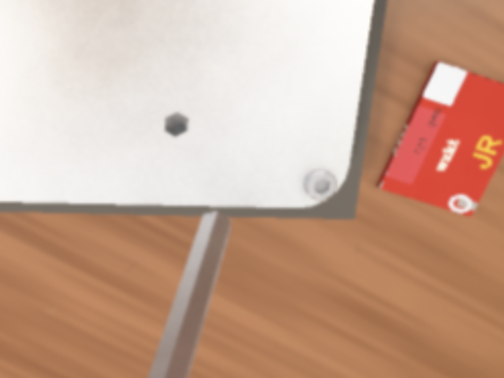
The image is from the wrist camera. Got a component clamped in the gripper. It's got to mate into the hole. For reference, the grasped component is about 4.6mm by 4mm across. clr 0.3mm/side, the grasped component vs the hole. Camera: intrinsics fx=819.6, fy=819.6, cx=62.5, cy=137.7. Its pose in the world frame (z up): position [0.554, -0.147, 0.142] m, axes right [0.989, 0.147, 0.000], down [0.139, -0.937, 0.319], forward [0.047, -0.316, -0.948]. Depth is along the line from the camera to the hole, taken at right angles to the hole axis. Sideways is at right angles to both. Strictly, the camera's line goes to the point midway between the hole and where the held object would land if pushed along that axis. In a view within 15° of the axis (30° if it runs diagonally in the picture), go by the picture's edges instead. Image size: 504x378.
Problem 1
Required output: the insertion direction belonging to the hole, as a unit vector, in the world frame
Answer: [0.00, 0.00, -1.00]
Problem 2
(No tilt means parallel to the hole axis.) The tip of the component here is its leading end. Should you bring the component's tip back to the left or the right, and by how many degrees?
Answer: The left, 23.0°
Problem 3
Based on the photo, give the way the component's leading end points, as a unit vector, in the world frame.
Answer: [0.30, 0.26, -0.92]
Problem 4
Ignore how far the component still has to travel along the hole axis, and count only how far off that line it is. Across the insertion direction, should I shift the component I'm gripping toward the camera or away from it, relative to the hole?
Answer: I should shift it toward the camera.
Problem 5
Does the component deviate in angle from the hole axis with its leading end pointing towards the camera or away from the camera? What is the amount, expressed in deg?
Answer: towards, 3.7°
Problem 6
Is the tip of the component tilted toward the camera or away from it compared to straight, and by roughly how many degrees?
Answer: Toward the camera, 3.7°
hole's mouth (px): [176, 124]
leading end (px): [217, 222]
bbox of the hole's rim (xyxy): [164, 112, 188, 136]
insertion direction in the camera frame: [0.00, -0.32, 0.95]
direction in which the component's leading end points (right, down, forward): [0.33, -0.50, 0.80]
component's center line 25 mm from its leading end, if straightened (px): [255, 312]
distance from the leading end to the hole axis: 0.7 mm
